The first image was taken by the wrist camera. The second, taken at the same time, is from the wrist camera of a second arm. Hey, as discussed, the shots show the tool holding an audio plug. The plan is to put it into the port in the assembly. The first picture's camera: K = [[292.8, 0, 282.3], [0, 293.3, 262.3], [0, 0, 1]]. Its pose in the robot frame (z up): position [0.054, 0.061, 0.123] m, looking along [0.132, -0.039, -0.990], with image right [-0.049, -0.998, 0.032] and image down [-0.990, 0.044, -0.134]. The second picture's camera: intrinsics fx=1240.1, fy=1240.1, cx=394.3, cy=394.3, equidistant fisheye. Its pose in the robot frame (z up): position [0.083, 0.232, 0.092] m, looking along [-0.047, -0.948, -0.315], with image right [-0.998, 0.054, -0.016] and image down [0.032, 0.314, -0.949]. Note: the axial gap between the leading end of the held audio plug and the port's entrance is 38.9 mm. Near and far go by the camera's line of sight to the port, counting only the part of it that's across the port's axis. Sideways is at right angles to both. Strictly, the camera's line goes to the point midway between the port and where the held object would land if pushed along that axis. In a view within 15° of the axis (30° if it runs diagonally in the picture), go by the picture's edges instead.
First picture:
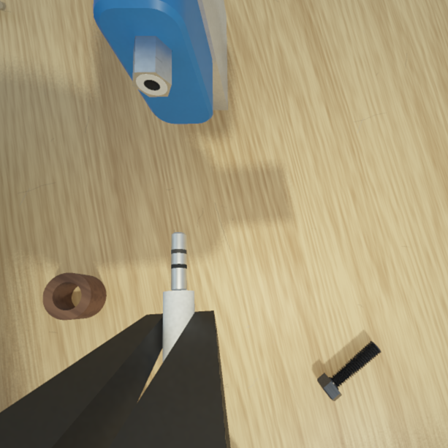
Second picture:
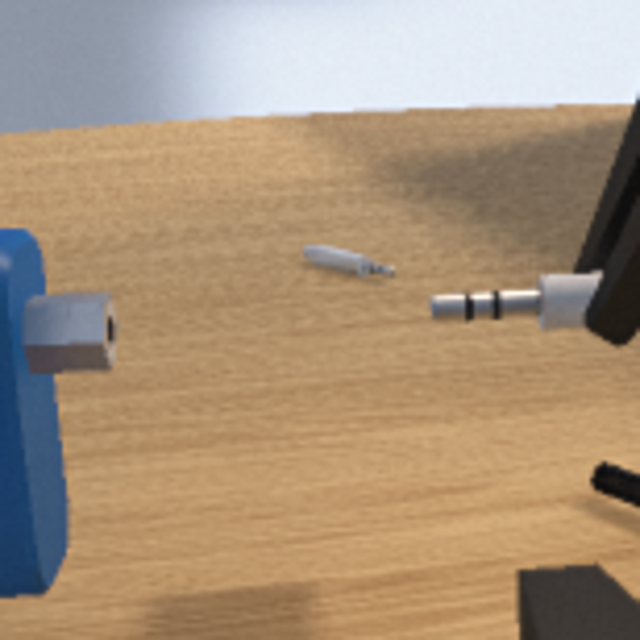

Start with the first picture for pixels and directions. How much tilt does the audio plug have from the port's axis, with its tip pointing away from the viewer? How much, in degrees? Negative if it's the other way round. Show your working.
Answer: If it were straight, the audio plug would be seen about 77° from end-on
It's seen about 75° from end-on
Its back end leans 77 - 75 = 2° toward the viewer, so its tip points away from the viewer
So: 2

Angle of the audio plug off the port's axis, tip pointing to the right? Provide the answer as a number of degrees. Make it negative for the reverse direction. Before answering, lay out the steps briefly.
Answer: Tip at [179, 233]
20 mm back along its center line: [179, 317]
If it were straight, that would be at [178, 317]
The difference has a component of 0.4 px to the right
At about 4.61 px/mm, that's 0.4 / 4.61 = 0.1 mm
Its back end leans asin(0.1 / 20) = 0° that way
So: 0

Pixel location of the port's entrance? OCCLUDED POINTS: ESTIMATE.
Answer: [152, 85]

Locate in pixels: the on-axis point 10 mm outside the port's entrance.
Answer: [151, 121]

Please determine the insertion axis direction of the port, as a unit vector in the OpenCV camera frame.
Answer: [-0.04, -0.99, 0.13]

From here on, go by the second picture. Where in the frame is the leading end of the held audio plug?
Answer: [430, 309]

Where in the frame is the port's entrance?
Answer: [110, 331]

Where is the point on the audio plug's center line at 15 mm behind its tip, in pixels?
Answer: [548, 302]

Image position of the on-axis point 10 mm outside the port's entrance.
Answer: [192, 328]

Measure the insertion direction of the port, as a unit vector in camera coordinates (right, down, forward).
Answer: [-1.00, 0.03, -0.04]

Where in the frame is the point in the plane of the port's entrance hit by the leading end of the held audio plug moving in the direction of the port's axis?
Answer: [120, 318]

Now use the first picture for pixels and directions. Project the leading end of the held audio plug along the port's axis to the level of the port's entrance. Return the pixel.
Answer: [179, 85]
